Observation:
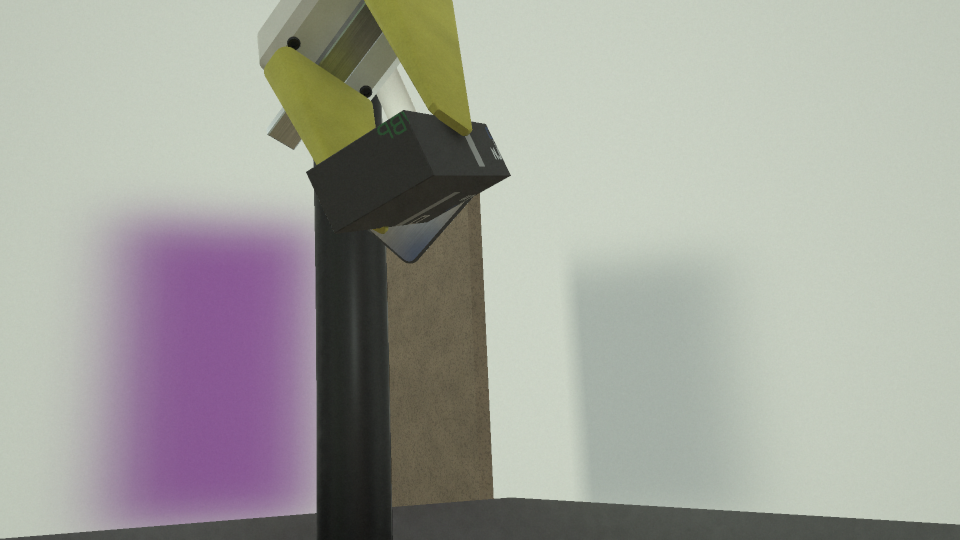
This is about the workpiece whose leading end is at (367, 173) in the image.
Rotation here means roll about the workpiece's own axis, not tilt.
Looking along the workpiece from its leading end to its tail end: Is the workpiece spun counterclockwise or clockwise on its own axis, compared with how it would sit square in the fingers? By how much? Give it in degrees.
19 deg clockwise
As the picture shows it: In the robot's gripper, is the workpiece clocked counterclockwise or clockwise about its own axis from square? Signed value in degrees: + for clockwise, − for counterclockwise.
+19
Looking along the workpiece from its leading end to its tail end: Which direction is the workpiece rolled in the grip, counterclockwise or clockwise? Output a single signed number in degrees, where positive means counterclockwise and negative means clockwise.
-19
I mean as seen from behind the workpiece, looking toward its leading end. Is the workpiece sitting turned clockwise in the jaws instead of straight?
no
